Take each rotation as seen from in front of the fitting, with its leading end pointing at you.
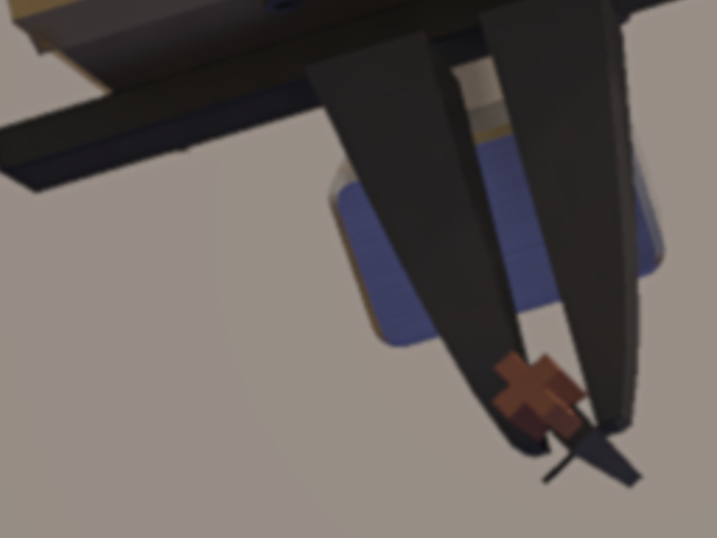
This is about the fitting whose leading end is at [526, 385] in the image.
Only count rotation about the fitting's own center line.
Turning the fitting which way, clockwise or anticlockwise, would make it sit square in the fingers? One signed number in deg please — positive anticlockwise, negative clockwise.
-27

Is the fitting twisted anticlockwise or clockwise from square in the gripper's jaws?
Anticlockwise
